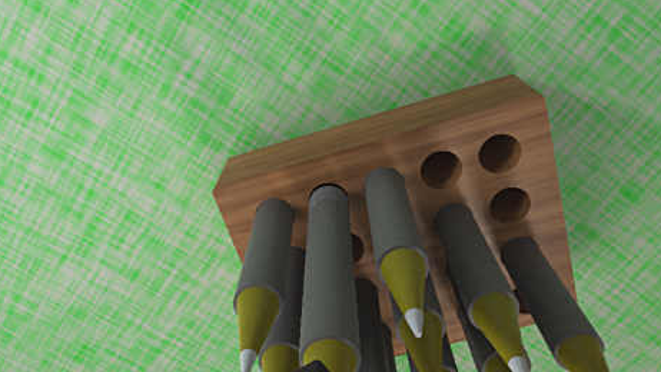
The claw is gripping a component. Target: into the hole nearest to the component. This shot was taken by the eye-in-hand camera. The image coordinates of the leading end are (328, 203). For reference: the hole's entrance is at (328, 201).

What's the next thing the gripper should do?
It's lined up and straight, so slide it straight in.
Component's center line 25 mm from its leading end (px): (329, 228)
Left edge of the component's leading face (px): (311, 203)
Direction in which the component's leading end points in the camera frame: [0.02, -0.41, 0.91]
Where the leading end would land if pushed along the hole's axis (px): (328, 201)
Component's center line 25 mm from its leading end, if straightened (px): (329, 228)
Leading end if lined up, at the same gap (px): (328, 203)
